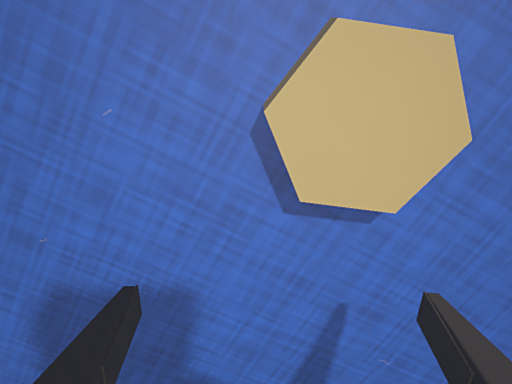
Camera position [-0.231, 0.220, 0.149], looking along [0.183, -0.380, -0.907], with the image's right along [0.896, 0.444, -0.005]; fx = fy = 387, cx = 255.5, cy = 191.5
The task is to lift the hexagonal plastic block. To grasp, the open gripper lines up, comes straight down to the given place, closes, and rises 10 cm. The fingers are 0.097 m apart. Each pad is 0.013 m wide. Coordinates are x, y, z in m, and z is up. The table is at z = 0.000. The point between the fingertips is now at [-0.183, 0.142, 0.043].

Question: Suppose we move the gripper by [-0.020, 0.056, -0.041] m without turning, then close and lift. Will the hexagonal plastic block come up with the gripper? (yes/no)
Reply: no

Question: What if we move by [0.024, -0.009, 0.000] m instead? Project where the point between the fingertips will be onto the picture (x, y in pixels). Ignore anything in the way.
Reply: [325, 342]

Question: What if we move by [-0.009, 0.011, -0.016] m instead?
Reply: [270, 242]

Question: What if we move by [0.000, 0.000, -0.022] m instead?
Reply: [278, 266]

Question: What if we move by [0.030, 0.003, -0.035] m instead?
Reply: [339, 267]
